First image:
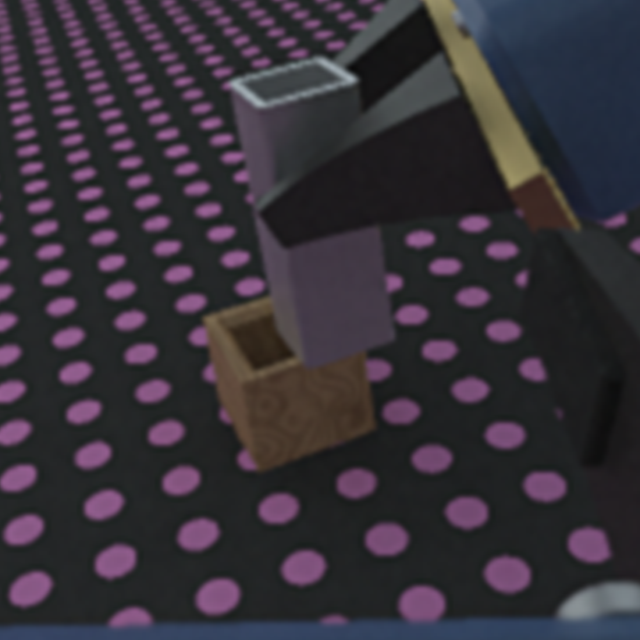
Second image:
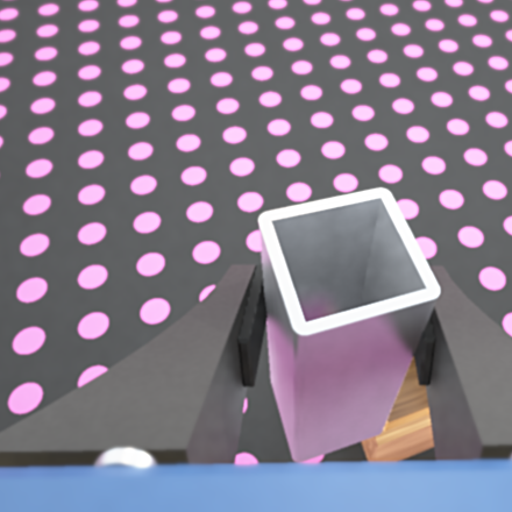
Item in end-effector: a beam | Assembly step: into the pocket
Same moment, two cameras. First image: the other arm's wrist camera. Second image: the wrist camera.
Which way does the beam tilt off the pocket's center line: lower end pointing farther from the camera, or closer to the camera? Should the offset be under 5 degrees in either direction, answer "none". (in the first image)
none

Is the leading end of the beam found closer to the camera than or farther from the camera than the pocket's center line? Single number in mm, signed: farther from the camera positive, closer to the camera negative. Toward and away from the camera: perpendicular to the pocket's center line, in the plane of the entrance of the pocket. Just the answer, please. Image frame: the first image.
-21.5

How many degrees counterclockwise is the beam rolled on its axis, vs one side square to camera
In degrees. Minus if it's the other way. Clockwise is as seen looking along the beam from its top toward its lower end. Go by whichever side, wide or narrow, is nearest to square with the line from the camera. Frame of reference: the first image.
17.0

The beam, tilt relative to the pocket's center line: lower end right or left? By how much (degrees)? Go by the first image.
1.2 degrees right

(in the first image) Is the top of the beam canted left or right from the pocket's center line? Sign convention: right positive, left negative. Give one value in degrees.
-1.2

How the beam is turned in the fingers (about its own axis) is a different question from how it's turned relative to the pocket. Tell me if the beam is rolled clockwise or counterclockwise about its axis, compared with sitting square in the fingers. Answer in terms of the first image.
counterclockwise
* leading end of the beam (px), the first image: [334, 332]
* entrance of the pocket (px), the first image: [280, 329]
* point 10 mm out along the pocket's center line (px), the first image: [274, 293]
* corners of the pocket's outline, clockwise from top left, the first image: [225, 321], [304, 295], [337, 337], [253, 366]
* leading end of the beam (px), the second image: [326, 403]
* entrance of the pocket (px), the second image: [410, 367]
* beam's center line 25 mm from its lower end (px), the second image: [333, 353]
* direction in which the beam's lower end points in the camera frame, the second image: [-0.11, 0.61, 0.78]
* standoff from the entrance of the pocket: 11.5 mm
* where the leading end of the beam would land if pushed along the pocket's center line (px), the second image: [326, 419]
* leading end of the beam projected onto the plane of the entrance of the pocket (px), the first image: [340, 376]
